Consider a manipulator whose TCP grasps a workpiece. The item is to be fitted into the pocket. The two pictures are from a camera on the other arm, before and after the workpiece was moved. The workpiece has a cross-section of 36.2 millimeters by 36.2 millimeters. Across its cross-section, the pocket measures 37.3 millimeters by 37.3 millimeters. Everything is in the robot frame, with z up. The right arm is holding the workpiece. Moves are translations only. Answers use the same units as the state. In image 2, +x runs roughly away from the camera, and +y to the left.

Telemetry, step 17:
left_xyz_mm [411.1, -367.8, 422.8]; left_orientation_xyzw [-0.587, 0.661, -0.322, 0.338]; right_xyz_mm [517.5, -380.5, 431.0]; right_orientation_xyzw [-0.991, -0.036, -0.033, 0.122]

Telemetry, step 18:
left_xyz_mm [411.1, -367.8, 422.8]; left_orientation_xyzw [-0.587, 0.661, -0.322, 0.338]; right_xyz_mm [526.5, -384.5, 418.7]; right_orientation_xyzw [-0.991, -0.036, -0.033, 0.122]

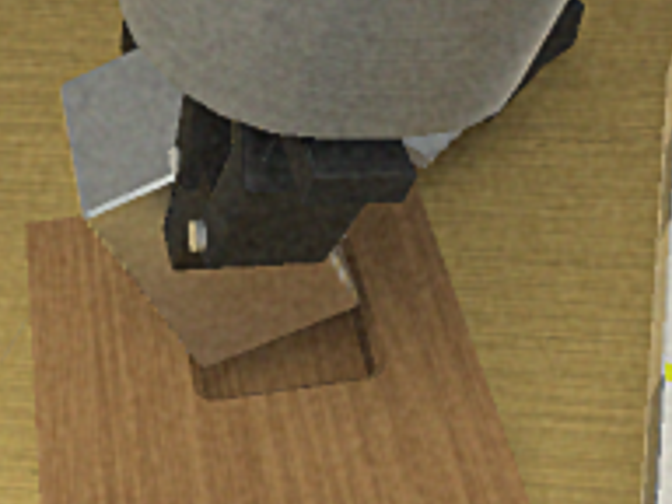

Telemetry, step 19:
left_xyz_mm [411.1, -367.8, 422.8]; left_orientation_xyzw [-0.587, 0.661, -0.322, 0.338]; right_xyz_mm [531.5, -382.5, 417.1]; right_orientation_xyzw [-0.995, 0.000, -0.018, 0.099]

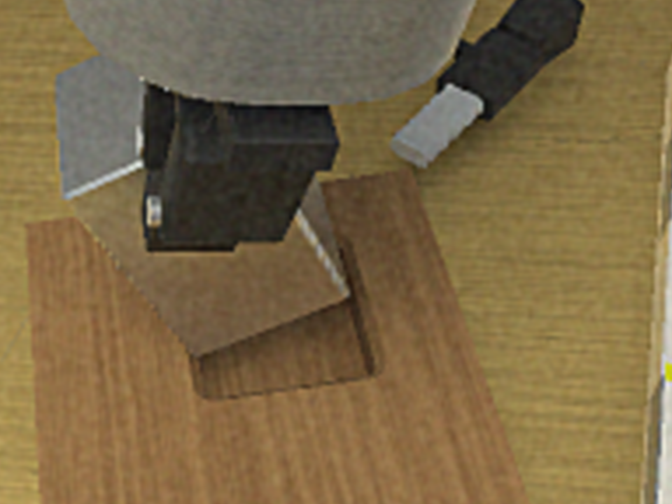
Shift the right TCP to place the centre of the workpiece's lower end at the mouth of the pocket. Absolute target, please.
[526.2, -385.6, 406.9]
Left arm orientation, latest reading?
[-0.587, 0.661, -0.322, 0.338]
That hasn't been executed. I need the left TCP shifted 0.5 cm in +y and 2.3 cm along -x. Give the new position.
[388.1, -362.8, 422.8]
